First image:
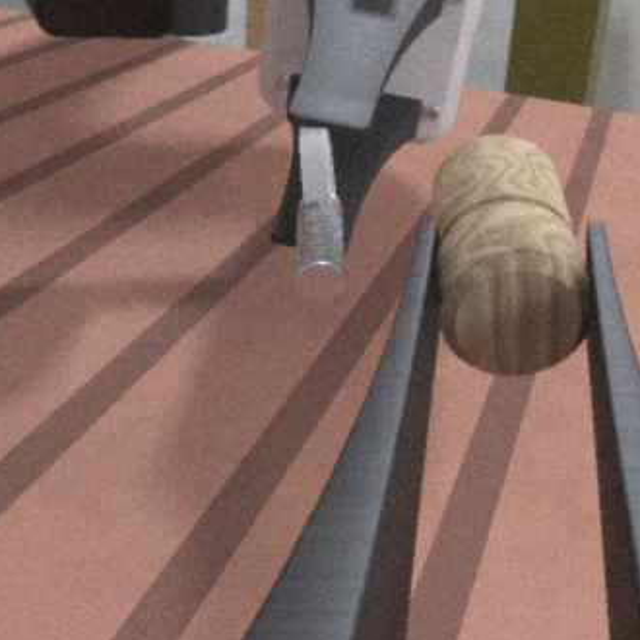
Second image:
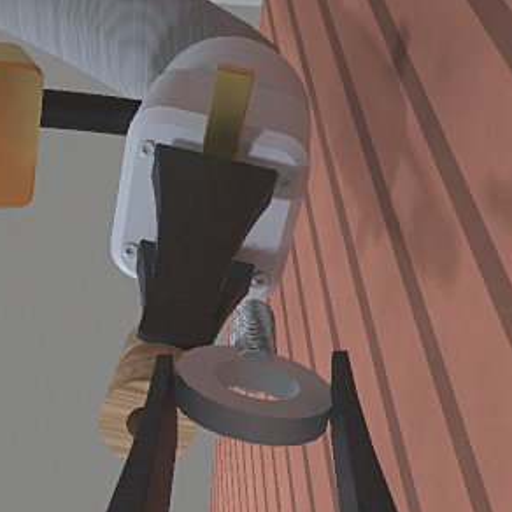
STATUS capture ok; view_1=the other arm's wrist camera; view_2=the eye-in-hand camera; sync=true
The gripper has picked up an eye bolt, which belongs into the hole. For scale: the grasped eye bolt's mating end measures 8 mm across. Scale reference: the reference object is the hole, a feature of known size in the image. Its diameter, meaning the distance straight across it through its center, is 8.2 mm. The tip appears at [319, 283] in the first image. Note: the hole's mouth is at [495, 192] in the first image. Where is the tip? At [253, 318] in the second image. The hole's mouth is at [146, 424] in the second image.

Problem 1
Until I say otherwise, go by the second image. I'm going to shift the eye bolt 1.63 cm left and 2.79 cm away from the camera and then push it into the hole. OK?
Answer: Not yet. Tilt the eye bolt's tail end 4° away from the camera, pivoting on its tip. Then make that move, and guide it straight in.
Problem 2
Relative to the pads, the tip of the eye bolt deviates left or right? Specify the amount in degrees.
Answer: 0°
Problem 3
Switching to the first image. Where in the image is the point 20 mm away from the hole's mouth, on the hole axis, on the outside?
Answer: [486, 137]
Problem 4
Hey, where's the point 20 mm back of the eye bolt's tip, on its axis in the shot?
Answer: [320, 223]
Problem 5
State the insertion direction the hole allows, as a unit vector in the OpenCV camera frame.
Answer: [0.10, 0.51, -0.85]
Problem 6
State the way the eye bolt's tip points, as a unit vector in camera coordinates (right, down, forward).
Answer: [0.17, 0.49, -0.85]
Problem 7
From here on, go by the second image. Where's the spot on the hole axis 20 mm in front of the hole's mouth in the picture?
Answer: [131, 480]
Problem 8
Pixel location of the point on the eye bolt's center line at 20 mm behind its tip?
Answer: [253, 359]
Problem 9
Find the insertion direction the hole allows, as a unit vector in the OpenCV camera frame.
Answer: [0.03, -0.43, 0.90]
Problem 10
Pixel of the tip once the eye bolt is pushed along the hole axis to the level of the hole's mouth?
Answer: [254, 315]
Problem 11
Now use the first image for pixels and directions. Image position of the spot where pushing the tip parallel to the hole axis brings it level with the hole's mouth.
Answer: [319, 289]
